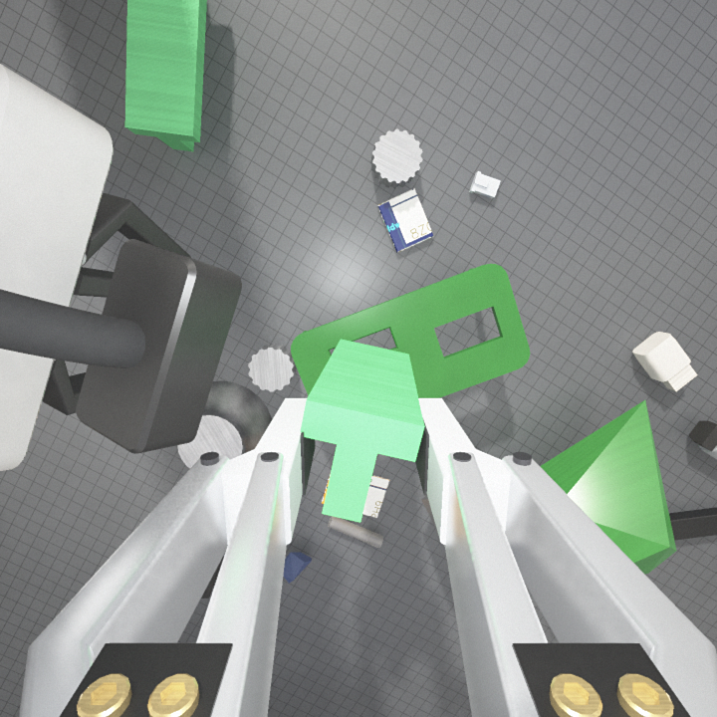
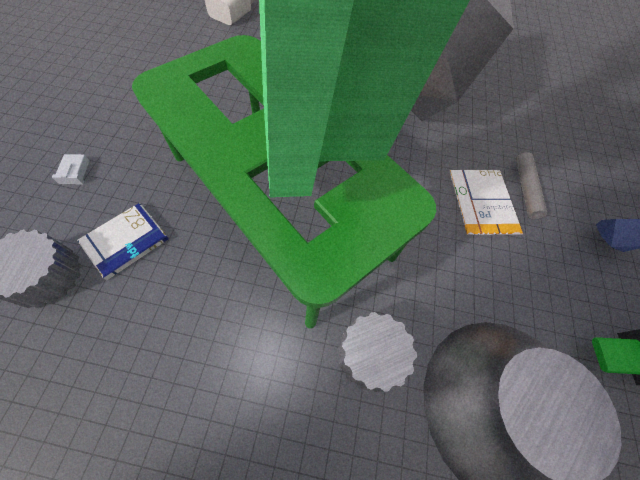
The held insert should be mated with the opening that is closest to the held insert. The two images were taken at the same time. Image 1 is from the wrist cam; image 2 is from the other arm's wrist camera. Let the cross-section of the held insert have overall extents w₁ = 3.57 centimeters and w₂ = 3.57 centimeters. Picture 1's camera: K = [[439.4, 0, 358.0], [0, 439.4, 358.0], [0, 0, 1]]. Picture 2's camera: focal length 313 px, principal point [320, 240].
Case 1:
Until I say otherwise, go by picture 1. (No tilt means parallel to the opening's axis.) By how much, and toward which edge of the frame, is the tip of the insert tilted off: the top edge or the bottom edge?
2° toward the top edge
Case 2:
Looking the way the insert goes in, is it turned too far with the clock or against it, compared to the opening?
With it
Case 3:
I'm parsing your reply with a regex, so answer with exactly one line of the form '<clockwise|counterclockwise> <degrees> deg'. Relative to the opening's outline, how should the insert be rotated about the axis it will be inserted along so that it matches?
counterclockwise 32 deg
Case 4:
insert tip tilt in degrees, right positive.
5
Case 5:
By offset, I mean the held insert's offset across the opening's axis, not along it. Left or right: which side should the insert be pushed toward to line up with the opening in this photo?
right
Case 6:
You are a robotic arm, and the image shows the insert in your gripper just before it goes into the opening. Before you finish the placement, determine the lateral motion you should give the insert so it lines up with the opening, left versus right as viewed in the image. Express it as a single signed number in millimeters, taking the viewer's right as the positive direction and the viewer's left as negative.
+2.8 mm
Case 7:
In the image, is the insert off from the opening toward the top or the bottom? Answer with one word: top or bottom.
bottom
